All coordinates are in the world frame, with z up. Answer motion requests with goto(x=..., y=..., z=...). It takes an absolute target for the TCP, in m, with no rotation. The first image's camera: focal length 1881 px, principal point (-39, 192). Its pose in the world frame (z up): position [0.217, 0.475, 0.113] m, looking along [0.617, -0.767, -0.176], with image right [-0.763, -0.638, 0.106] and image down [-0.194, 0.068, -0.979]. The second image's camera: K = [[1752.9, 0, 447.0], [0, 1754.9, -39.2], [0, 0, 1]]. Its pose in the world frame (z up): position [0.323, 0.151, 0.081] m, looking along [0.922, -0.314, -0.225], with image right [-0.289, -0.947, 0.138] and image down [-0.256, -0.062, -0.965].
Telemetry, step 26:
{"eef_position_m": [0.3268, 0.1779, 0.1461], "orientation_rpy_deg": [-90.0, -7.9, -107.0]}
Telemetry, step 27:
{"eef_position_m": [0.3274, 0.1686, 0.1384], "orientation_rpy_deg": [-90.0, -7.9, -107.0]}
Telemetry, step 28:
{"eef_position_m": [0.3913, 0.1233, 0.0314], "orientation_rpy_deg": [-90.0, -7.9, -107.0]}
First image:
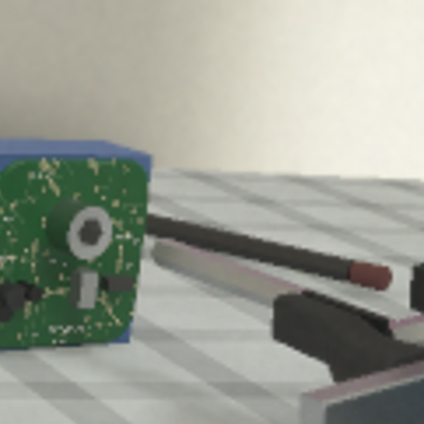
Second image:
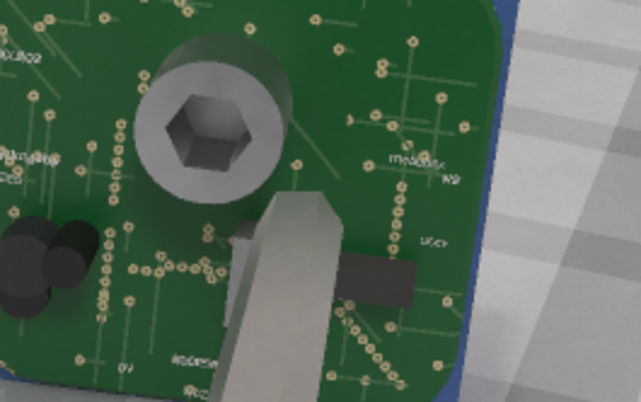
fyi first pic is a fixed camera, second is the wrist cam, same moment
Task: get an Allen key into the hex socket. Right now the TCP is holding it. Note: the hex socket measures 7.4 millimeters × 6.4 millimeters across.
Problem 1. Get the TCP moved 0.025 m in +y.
goto(x=0.3913, y=0.1483, z=0.0314)

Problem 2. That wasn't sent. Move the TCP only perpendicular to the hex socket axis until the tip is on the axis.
goto(x=0.3940, y=0.1320, z=0.0324)

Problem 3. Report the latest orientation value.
[-90.0, -7.9, -107.0]

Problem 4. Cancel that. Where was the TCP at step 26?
[0.3268, 0.1779, 0.1461]
